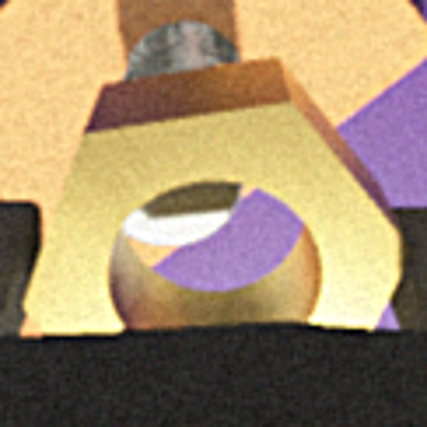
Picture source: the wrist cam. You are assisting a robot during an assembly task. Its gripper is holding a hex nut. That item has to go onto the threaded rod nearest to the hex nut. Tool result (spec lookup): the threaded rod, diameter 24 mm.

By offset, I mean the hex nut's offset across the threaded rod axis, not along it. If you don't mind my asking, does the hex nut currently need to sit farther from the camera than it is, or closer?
farther
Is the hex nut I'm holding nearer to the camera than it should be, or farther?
It's nearer than it should be.
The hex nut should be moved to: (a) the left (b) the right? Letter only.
a
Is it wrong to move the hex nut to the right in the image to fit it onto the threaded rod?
Yes
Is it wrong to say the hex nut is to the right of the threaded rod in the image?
No
